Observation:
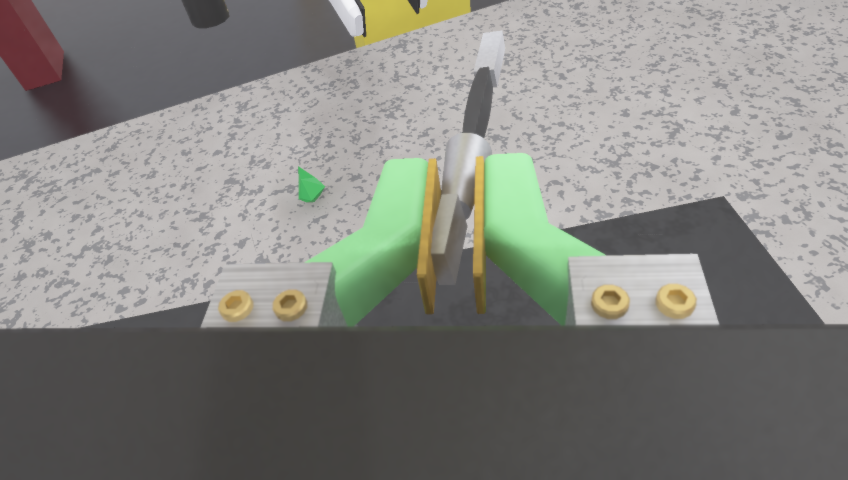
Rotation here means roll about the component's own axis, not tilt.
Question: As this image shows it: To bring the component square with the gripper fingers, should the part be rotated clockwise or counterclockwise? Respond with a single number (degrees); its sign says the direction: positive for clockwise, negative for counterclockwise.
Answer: +8

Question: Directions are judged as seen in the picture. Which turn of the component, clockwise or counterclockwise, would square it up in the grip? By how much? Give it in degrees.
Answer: Clockwise, 8 deg

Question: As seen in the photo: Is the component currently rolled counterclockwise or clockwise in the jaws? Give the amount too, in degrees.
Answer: Counterclockwise, 8 deg
